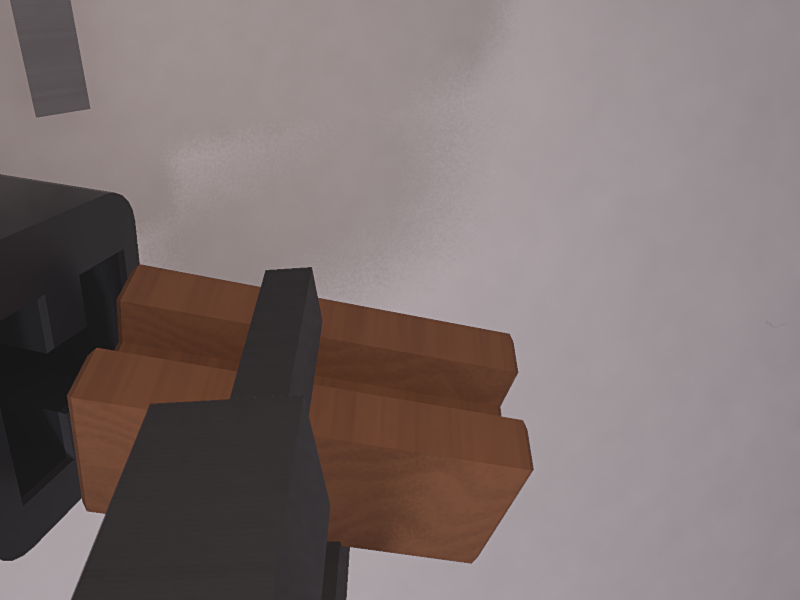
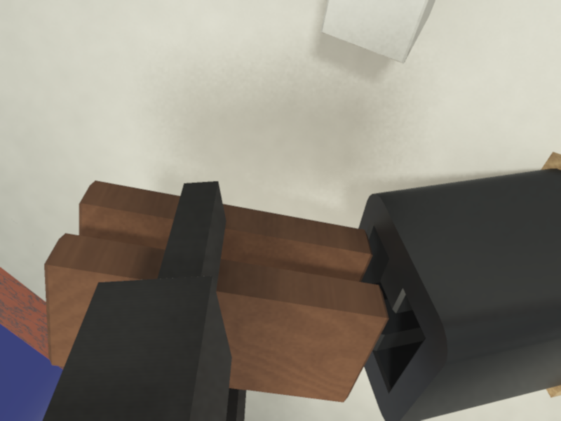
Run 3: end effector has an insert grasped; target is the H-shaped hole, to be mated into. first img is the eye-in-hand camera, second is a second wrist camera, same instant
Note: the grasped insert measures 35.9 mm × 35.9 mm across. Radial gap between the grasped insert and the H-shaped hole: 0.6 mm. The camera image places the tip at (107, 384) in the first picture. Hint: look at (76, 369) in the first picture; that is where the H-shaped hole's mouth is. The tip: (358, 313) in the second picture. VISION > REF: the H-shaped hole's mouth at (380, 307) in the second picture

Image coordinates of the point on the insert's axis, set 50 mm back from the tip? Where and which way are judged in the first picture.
(349, 424)
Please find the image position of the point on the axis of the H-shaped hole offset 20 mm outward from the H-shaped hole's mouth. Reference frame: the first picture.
(164, 388)
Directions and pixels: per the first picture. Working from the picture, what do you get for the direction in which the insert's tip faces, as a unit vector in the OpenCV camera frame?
[-0.97, -0.19, -0.14]
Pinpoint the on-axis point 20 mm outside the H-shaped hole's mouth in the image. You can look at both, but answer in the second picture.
(317, 320)
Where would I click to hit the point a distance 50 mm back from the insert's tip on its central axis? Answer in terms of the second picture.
(190, 287)
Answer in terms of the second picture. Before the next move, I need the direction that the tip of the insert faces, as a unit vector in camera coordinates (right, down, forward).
[0.97, 0.18, 0.15]
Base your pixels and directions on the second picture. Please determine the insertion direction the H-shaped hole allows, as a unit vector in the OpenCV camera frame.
[0.97, -0.14, 0.21]
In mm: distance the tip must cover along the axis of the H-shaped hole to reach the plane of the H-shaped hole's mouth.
7.7 mm
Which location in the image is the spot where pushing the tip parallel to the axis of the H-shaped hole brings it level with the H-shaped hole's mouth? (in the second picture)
(382, 309)
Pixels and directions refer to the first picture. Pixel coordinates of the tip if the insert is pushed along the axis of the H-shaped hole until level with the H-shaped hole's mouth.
(73, 377)
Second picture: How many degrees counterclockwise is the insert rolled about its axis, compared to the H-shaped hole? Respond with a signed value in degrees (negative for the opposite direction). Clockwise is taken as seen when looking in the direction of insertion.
+14
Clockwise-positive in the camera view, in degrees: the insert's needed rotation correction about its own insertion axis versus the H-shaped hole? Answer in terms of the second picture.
14°
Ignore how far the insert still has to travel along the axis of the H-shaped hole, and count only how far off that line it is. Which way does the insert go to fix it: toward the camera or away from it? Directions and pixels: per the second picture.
Away from the camera, 1.6 mm.
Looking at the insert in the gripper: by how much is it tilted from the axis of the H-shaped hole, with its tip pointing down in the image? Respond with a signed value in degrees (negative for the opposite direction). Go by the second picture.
+19
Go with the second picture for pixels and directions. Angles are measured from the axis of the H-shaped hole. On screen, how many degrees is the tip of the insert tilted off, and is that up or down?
19°, down
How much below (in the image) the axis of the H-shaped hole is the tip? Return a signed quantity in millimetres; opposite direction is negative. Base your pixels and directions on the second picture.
+0.5
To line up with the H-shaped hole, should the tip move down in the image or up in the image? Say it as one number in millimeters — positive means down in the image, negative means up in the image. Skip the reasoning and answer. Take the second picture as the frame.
-0.5
